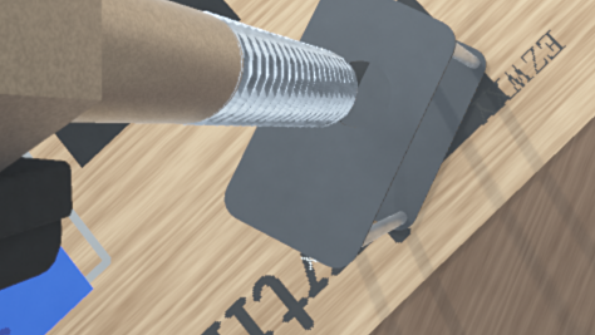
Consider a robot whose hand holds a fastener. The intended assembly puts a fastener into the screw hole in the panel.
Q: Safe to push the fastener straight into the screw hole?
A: Yes. It's lined up and straight, so guide it straight in.

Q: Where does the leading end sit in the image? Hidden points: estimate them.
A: [322, 88]

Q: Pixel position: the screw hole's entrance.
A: [358, 94]

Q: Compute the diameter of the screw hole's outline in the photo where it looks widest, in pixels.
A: 68

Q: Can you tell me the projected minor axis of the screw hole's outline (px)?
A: 64

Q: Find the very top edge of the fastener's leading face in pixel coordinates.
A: [329, 54]

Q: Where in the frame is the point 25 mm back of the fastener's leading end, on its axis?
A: [281, 82]

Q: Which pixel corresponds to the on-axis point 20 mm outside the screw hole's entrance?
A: [335, 90]

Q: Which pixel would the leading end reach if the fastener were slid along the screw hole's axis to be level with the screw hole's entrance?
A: [358, 94]

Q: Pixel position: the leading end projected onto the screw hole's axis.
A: [323, 88]

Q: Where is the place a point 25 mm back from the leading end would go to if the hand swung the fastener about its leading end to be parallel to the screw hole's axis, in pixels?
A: [281, 82]
